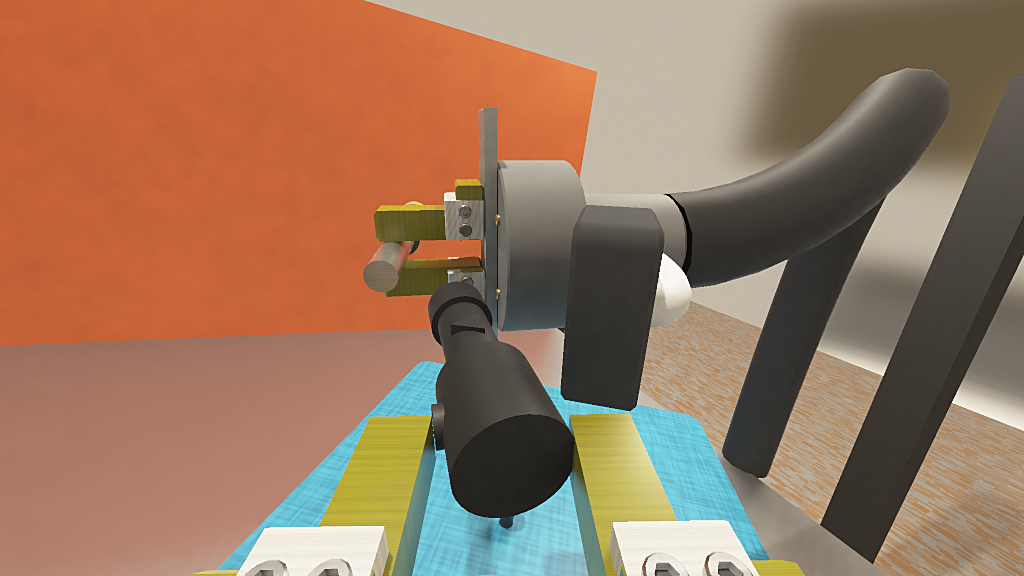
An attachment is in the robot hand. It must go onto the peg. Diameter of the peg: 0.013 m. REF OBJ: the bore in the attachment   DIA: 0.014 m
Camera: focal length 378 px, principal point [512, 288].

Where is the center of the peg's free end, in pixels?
[380, 276]

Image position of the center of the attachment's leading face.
[456, 307]

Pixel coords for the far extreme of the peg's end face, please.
[377, 291]

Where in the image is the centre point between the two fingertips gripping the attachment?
[501, 431]

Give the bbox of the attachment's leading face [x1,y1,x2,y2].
[427, 281, 483, 332]

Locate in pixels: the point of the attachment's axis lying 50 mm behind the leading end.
[483, 379]

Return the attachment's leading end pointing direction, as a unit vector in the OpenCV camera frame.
[-0.28, -0.35, 0.89]

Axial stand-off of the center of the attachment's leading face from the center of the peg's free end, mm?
3.5 mm

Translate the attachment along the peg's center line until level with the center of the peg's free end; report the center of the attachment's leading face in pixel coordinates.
[456, 303]

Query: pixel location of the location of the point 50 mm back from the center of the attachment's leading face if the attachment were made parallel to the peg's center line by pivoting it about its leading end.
[454, 384]

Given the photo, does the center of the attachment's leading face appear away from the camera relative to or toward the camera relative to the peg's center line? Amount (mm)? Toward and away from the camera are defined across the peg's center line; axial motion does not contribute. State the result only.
Away, 3.5 mm

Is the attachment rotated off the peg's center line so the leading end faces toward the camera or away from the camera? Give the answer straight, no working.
Away

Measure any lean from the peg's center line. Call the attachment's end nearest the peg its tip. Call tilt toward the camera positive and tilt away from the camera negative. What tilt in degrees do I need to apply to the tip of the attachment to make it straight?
+3.5°

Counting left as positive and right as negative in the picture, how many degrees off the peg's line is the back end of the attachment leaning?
-8.4°

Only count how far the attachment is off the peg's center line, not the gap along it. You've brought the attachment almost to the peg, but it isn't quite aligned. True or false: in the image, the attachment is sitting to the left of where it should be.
False

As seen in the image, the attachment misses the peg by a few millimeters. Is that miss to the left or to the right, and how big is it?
To the right, 30.5 mm
